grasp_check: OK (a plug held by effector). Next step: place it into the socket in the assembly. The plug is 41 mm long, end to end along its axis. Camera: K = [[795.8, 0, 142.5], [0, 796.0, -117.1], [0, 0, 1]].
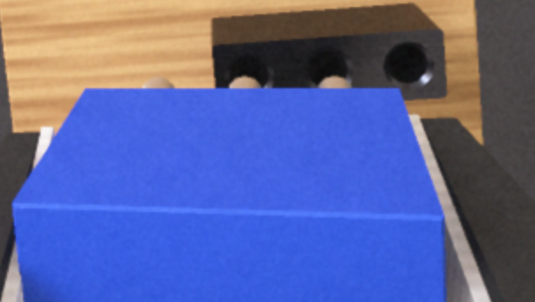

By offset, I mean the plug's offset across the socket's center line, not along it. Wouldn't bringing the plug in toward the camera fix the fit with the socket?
No
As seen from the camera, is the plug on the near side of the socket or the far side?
near
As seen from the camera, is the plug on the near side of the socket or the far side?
near
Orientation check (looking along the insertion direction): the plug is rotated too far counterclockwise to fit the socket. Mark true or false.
False
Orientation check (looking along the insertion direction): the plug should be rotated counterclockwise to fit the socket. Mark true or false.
True
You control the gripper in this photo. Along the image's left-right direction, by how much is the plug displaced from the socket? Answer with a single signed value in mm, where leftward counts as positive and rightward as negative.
+12 mm
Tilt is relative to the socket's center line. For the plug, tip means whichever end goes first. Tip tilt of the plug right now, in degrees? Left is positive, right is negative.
-6°
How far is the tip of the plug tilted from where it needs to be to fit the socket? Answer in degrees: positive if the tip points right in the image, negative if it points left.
+6°
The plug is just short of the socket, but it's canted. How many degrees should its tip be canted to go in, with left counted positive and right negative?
+6°
